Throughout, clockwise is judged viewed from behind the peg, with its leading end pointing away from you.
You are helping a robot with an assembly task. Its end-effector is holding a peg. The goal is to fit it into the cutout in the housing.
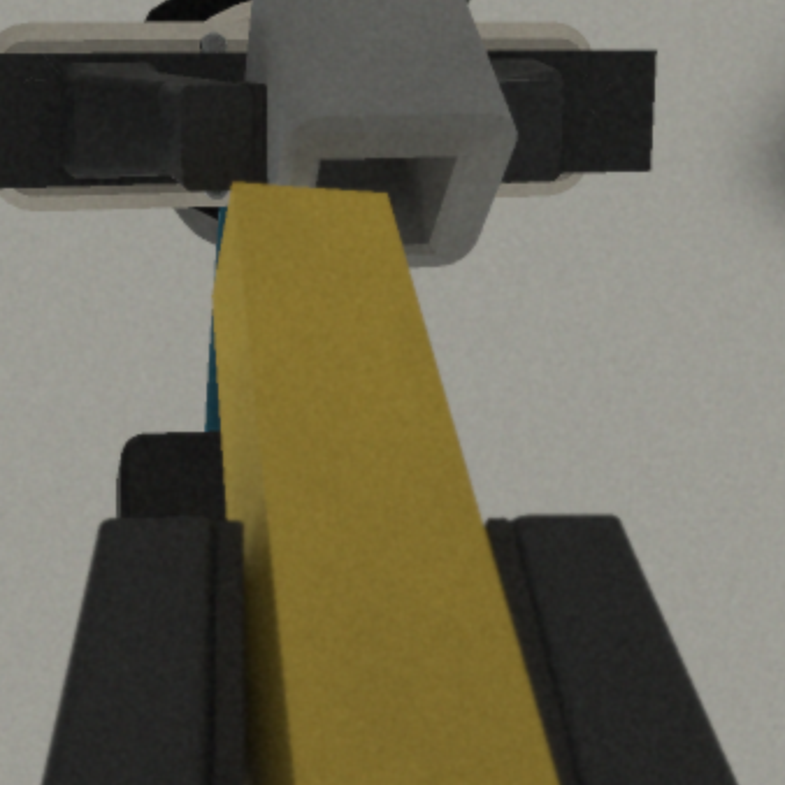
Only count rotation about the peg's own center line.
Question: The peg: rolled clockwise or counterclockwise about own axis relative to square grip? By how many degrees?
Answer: Clockwise, 7°
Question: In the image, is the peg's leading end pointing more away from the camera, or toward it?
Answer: Away
